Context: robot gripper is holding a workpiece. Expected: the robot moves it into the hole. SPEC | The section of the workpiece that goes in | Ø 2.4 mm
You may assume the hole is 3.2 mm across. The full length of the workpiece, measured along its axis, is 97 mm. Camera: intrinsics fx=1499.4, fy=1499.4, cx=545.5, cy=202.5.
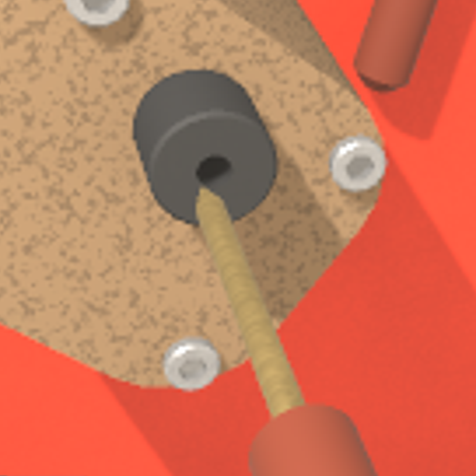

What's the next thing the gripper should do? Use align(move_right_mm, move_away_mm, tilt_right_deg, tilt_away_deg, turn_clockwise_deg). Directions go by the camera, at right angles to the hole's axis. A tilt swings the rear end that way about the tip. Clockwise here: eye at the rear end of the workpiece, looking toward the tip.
align(1.5, 2.0, 0, 0, 0)
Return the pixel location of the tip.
(202, 188)
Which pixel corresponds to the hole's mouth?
(214, 171)
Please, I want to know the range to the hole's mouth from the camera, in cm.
13.8 cm
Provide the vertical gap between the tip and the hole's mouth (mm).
6 mm
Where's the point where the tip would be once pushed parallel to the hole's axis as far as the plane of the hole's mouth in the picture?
(191, 159)
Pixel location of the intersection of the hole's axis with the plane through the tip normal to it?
(226, 201)
